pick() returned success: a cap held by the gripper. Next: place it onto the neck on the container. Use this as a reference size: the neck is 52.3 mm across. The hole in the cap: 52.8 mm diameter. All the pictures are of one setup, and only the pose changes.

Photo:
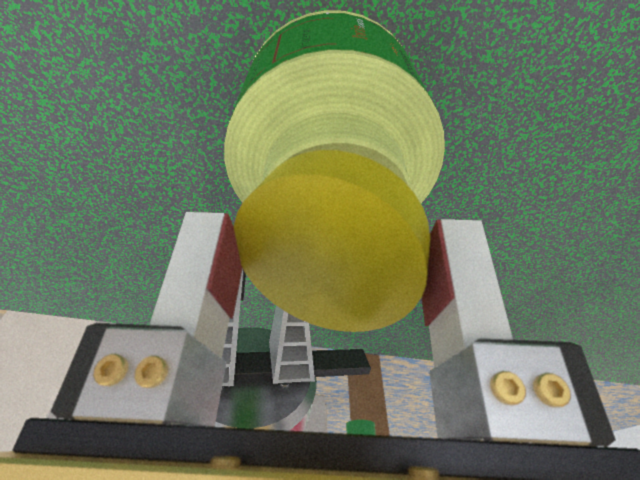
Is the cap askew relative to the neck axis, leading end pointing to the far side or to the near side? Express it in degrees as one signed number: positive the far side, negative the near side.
+11

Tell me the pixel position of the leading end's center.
(337, 234)

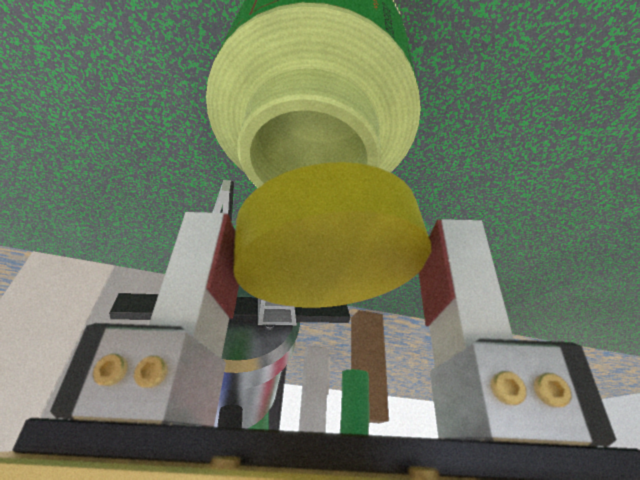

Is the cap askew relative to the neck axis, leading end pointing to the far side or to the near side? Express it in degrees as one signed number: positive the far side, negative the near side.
-2

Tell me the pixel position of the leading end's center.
(327, 227)

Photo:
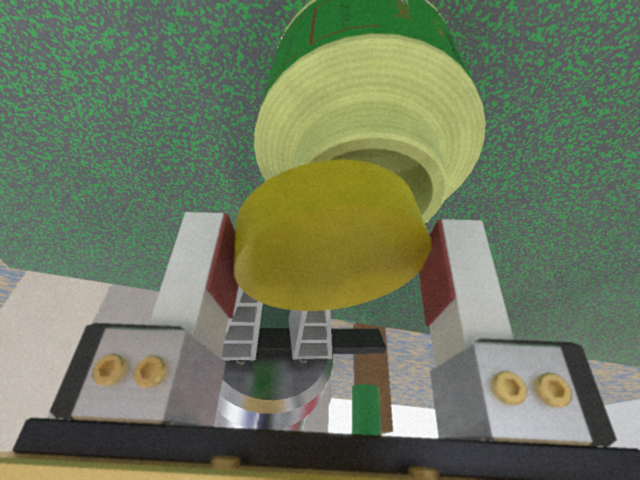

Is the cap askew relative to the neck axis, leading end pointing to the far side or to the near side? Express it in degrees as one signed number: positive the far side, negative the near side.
-2

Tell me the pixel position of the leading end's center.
(326, 228)

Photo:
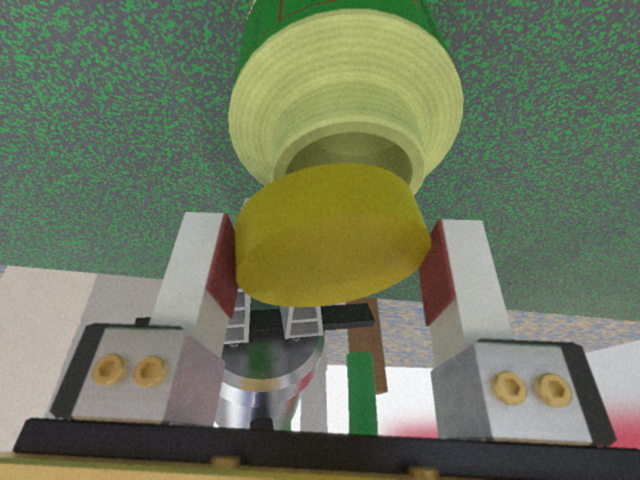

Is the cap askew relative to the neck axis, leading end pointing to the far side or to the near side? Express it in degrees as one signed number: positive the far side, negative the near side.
-1

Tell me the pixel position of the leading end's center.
(326, 227)

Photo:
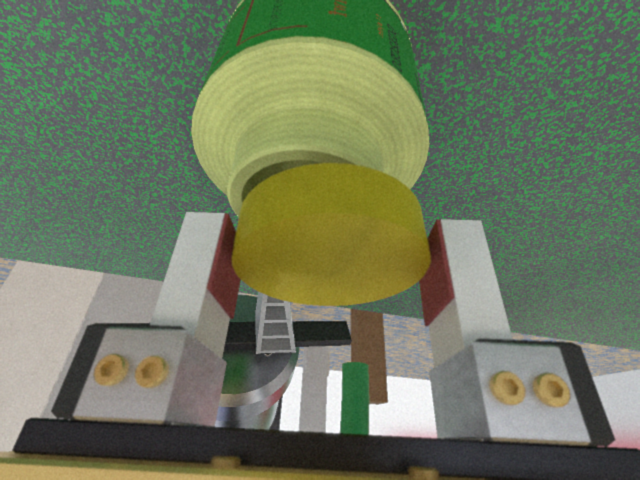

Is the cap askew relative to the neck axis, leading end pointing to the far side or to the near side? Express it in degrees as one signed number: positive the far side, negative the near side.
0

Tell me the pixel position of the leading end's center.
(329, 227)

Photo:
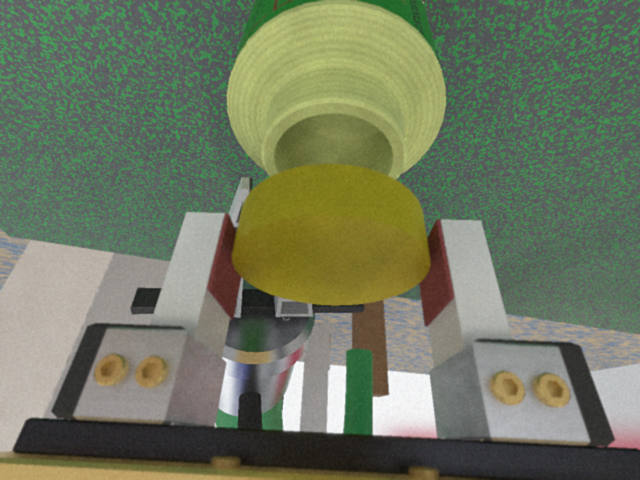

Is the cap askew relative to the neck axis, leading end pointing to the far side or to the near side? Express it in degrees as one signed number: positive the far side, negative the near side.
0

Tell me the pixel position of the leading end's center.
(331, 227)
